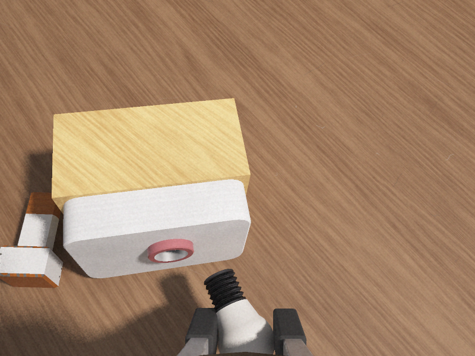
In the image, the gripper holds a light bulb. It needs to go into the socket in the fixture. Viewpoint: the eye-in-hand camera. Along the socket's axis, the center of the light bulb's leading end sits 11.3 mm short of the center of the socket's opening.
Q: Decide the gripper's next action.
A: Swing the light bulb's back end 14.0° to the left, pivoting on its leading end. Shift the light bulb 16.0 mm to the left and 3.5 mm away from the viewer. Then guide it straight in.

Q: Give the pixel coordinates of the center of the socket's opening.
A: [171, 255]

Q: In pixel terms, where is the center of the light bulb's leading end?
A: [218, 275]

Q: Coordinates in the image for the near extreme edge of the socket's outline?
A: [169, 250]

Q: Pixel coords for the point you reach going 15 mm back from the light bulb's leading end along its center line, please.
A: [235, 315]

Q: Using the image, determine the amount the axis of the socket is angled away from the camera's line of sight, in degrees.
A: 71.9°

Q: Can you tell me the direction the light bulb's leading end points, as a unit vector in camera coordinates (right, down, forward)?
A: [-0.41, -0.81, 0.41]
